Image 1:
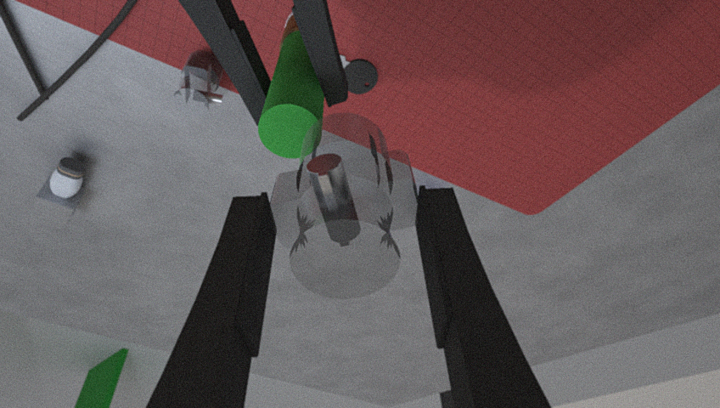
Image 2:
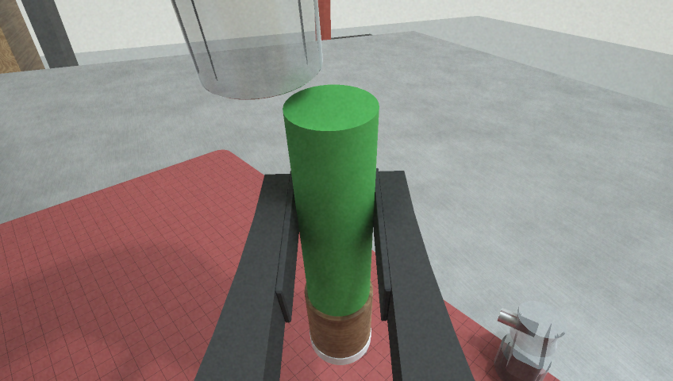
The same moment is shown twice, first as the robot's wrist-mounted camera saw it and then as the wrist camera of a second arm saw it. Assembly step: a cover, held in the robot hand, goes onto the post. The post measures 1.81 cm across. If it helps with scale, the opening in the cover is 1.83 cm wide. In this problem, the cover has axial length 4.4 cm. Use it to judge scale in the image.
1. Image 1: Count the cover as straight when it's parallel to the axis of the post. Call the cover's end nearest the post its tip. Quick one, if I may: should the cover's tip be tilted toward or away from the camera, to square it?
Toward
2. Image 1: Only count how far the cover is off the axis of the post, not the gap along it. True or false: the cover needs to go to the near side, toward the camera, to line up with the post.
True
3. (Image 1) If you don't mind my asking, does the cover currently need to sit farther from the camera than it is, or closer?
closer
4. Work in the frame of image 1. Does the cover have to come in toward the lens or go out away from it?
in
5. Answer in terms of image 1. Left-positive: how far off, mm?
-16.0 mm
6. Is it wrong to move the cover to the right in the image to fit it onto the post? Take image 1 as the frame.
Yes
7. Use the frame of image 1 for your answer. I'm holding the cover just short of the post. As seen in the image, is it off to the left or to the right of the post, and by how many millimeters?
To the right, 16.0 mm
